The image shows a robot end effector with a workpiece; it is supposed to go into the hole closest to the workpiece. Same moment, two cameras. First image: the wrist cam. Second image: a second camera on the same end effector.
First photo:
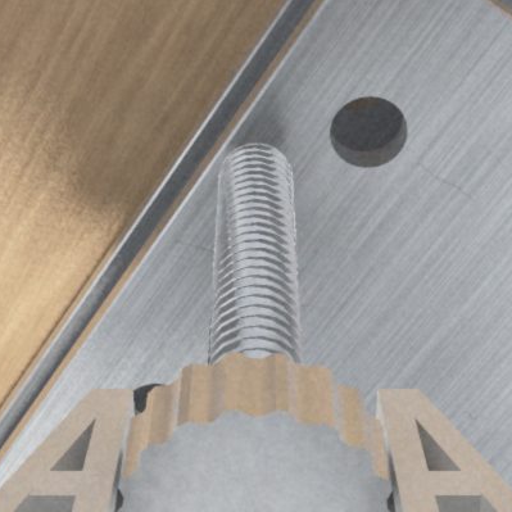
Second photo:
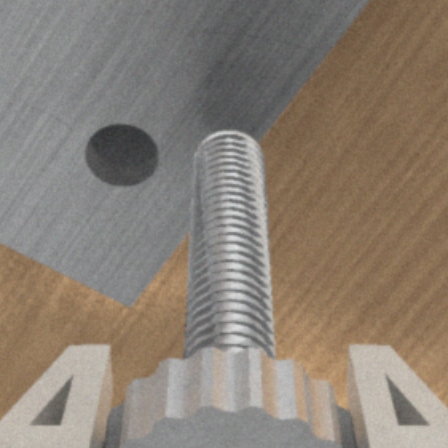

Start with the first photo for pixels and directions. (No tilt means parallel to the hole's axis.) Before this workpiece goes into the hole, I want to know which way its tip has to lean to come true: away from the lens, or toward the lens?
Away from the lens
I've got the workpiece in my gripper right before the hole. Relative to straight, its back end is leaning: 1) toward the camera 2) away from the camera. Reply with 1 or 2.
2
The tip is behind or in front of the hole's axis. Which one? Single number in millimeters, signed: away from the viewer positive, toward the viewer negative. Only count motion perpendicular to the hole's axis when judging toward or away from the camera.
+1.4
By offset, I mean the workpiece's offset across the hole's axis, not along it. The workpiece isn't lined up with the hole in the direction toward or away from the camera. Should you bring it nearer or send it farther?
Nearer
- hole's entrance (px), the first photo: (368, 132)
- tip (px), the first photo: (255, 173)
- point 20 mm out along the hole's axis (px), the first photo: (383, 197)
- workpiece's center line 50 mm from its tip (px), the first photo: (255, 422)
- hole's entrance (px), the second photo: (122, 155)
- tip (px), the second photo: (229, 159)
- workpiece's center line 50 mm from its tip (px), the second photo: (229, 410)
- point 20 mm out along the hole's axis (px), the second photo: (108, 237)
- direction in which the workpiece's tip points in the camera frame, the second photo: [0.00, -0.45, 0.89]
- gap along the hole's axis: 6.2 mm
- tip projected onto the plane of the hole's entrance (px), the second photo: (229, 136)
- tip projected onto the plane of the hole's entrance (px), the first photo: (255, 154)
